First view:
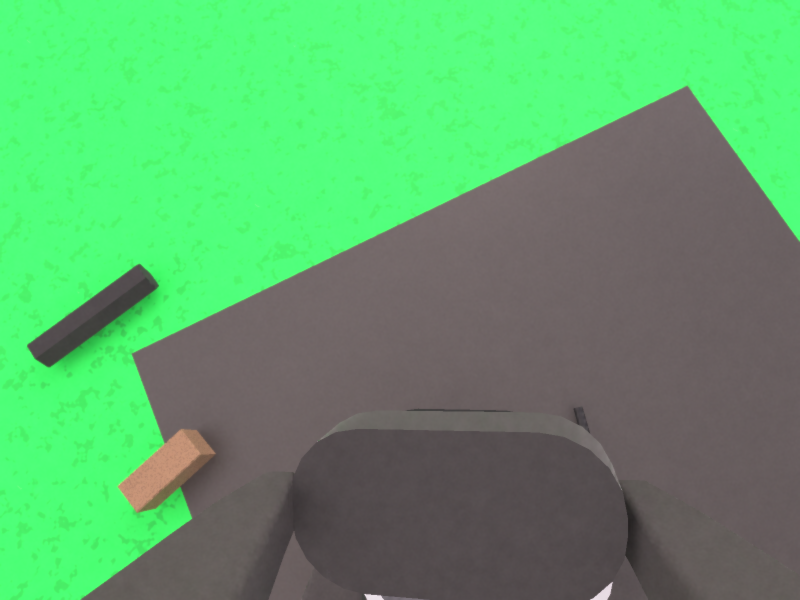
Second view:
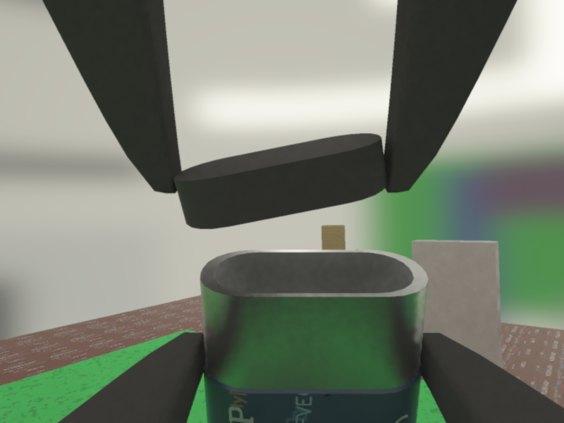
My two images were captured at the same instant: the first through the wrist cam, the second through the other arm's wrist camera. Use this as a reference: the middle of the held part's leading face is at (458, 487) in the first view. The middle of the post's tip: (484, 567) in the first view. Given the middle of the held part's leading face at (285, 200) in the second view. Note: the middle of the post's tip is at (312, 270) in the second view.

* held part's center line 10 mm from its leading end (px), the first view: (451, 508)
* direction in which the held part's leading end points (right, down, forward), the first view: [0.22, -0.07, 0.97]
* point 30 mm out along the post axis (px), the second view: (314, 148)
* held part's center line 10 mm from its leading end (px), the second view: (278, 166)
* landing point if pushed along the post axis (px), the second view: (285, 238)
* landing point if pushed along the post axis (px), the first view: (454, 466)
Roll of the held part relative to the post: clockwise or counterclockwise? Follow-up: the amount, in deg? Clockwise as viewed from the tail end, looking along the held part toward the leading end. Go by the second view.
counterclockwise, 3 deg
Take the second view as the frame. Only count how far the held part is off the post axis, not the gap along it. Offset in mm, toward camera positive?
-22 mm
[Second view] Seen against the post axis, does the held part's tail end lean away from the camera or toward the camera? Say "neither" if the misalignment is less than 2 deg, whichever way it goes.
neither
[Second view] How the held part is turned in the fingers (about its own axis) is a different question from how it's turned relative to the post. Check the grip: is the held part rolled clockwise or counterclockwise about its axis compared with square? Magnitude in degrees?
counterclockwise, 3 deg
